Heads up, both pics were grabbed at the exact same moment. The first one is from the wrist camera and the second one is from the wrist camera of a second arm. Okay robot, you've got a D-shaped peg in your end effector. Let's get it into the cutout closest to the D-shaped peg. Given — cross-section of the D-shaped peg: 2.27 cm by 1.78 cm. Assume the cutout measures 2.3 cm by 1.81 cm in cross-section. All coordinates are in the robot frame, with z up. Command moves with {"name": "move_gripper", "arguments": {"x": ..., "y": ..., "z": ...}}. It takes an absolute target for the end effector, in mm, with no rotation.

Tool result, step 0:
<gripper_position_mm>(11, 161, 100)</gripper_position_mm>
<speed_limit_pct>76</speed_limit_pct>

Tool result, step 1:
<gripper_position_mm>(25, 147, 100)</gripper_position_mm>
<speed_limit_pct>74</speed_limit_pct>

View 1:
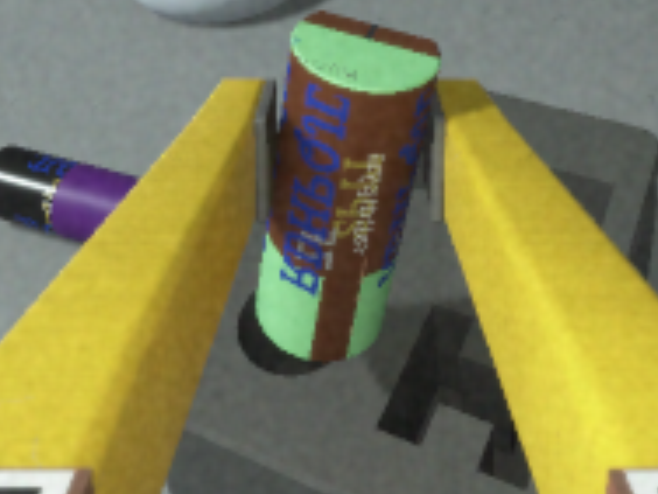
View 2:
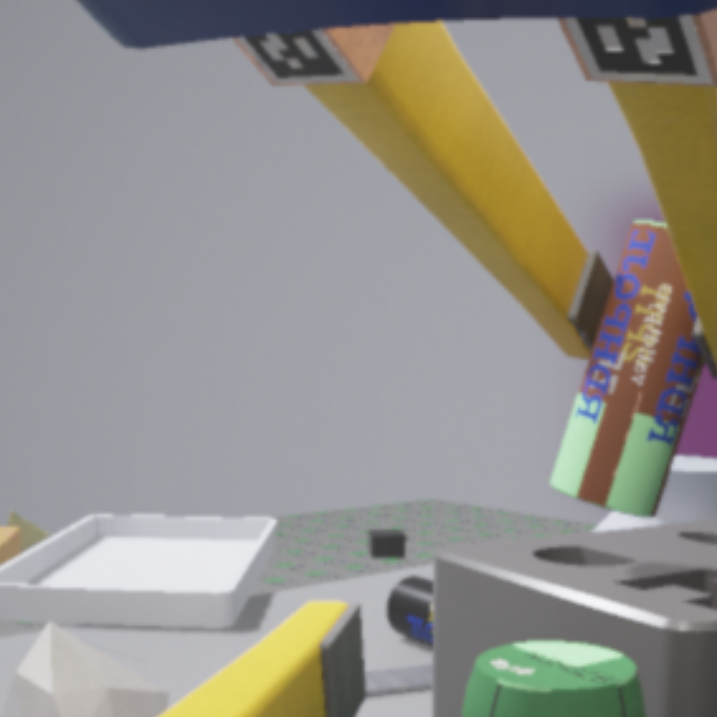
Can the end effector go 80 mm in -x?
{"name": "move_gripper", "arguments": {"x": -55, "y": 147, "z": 100}}
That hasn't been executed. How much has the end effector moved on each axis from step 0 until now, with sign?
(14, -14, 0)
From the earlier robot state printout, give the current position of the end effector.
(25, 147, 100)
